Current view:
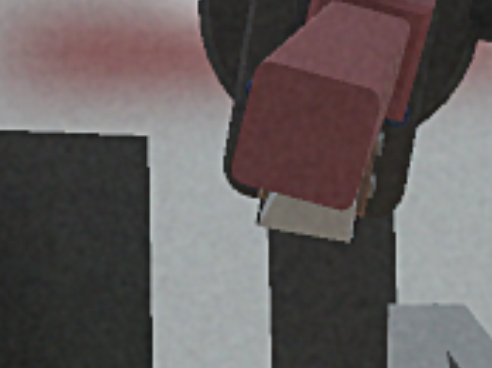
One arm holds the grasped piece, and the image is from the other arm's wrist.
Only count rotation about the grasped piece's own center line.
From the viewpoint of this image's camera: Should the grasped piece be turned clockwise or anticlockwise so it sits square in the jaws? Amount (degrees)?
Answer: 5 deg anticlockwise
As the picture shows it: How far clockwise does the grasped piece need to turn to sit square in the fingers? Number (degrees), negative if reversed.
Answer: -5
